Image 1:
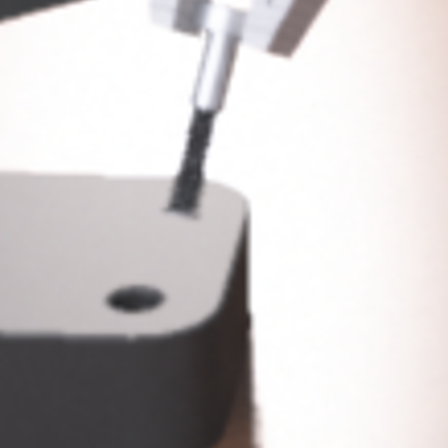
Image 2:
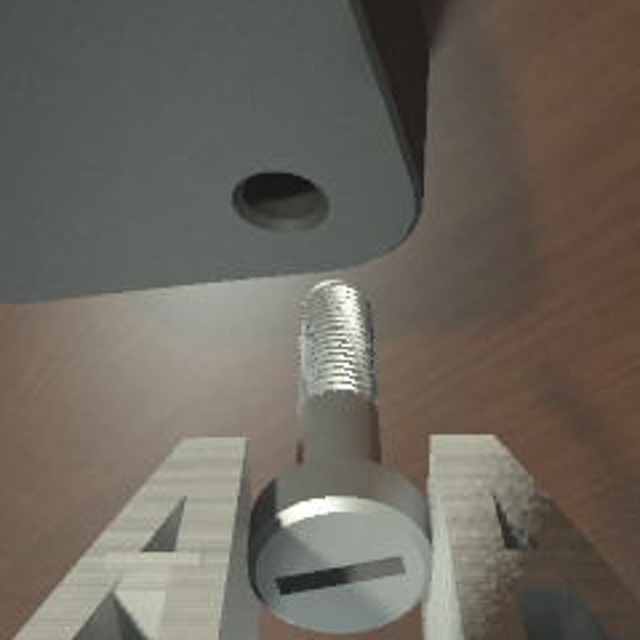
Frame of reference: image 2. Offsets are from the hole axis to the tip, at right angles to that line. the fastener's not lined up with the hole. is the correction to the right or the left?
to the left
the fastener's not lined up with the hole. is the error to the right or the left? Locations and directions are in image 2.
to the right
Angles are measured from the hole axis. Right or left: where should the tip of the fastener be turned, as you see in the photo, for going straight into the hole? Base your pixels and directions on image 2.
right
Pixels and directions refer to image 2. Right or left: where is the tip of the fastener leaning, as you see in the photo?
left
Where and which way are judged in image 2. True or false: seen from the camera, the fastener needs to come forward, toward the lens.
False
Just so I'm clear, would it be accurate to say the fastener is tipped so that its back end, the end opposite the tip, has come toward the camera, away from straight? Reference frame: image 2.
Yes
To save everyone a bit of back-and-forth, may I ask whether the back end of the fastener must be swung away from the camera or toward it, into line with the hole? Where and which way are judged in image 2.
Away
